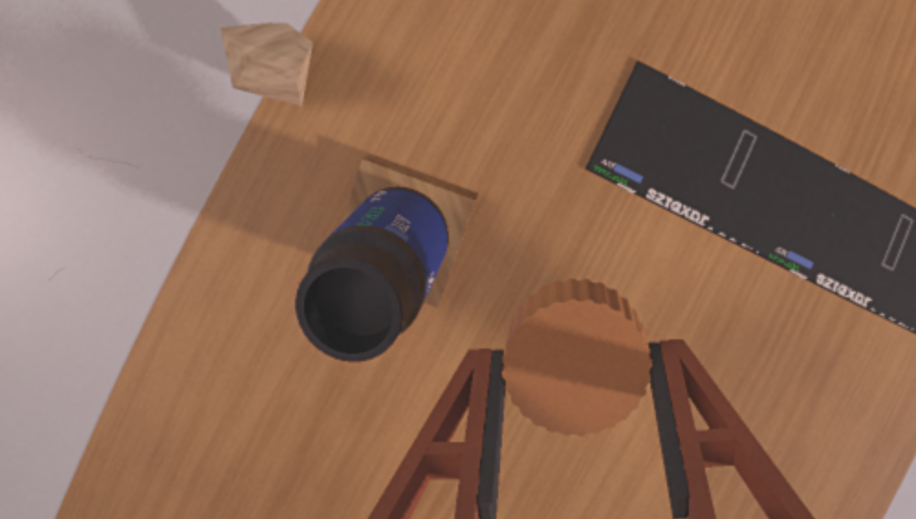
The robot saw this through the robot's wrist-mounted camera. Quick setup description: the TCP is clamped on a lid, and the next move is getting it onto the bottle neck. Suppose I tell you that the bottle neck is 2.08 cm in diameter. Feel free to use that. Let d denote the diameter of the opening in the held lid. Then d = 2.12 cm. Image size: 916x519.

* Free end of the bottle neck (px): (347, 311)
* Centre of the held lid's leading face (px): (575, 344)
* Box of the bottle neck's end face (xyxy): [296, 260, 400, 360]
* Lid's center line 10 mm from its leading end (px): (576, 365)
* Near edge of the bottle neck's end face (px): (360, 262)
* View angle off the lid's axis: 21°
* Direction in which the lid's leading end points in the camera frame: [0.00, -0.13, 0.99]
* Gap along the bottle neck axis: 0.18 cm
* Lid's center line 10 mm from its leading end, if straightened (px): (576, 366)
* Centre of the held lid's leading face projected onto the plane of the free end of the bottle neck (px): (575, 340)
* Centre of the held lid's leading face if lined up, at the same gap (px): (345, 315)
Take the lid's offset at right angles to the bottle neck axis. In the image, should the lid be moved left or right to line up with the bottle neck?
Left
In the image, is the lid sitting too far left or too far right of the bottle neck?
Right
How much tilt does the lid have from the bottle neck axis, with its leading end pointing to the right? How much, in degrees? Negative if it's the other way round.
0
